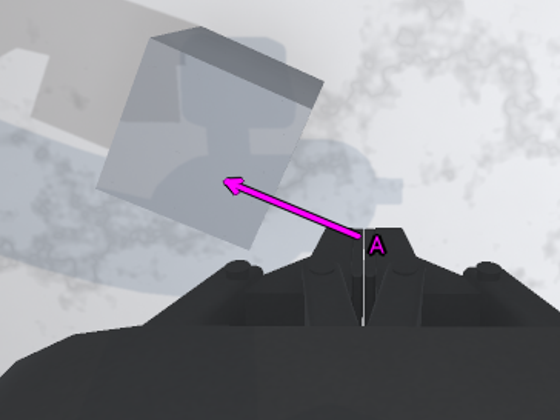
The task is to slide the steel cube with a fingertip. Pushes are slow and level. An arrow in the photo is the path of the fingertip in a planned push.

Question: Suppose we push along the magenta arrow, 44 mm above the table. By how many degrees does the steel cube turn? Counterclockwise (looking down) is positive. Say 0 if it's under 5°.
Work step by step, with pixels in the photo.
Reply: The push goes from [358, 236] to [227, 181].
In the photo, it goes mostly left.
The center of mass is at [223, 128]. Projected to the push's height, it's at [215, 136].
The push's line passes below the center of mass.
Pushing left, below the center of mass, turns it clockwise.
Answer: -33
